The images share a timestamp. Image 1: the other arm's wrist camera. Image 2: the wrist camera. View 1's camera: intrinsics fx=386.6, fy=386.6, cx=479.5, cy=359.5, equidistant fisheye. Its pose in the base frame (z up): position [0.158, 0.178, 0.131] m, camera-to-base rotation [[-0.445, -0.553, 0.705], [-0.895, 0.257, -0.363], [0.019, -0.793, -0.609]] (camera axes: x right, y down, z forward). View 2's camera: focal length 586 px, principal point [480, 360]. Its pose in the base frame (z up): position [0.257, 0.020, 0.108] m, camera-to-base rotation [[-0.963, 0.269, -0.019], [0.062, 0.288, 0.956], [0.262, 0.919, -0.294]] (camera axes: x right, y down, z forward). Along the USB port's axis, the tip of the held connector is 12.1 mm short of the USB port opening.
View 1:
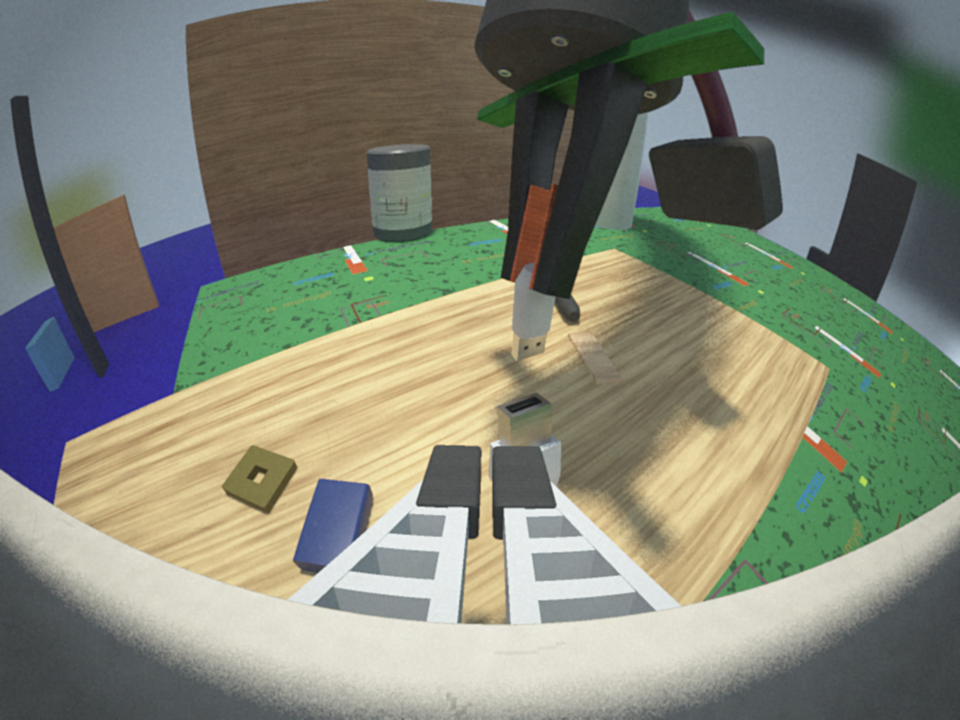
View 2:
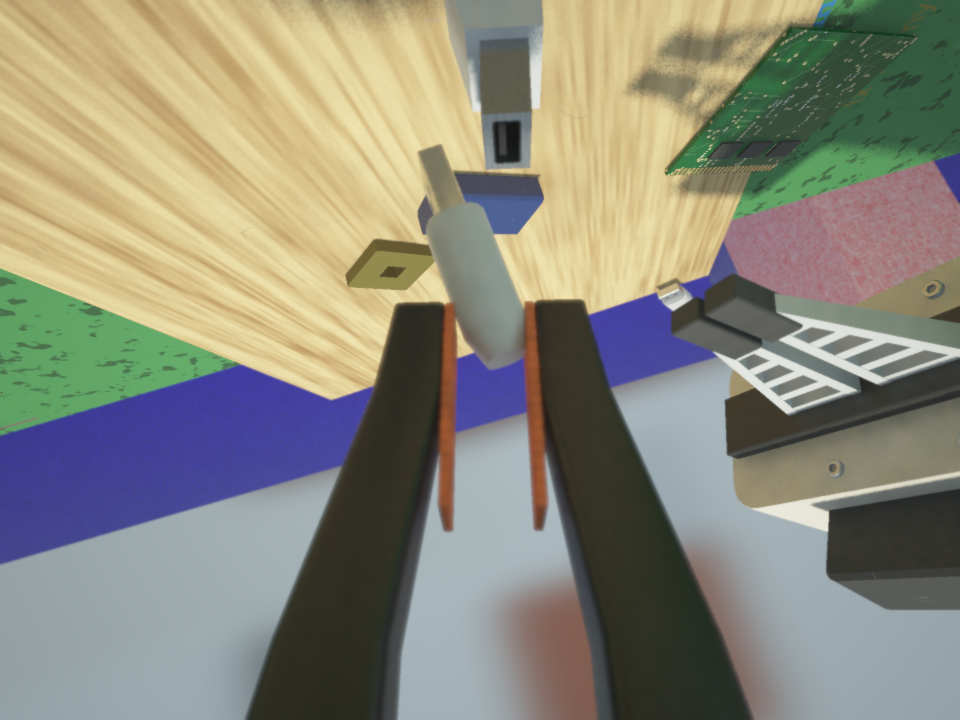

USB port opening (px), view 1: [523, 404]
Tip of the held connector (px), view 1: [527, 353]
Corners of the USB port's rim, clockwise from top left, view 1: [505, 407], [534, 396], [542, 402], [512, 413]
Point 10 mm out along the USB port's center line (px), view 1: [522, 379]
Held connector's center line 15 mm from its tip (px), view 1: [531, 322]
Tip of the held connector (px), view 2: [432, 167]
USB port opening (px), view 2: [507, 143]
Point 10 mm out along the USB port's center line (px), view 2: [508, 187]
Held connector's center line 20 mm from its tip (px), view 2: [470, 266]
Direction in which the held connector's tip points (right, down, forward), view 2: [-0.34, -0.91, 0.24]
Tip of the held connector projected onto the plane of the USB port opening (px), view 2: [433, 109]
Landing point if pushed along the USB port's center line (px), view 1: [529, 382]
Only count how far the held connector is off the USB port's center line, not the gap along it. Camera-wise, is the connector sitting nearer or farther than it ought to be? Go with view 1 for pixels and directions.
farther
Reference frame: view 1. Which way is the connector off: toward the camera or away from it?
Away from the camera, 16.8 mm.
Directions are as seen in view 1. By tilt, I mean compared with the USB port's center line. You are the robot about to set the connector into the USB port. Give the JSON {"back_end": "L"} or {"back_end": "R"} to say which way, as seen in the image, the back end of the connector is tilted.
{"back_end": "R"}
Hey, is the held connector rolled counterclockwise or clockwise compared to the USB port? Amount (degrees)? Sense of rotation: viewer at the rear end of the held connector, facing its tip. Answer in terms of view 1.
2 deg clockwise
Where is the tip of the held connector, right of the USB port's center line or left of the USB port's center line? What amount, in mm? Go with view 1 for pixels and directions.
2.3 mm right
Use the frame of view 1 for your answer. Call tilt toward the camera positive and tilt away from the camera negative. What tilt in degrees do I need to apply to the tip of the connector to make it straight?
+18°
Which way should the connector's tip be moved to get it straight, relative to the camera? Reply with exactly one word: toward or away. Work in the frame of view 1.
toward
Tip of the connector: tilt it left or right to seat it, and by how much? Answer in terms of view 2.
Right by 19°
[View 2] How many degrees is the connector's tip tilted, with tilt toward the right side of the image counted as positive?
-19°
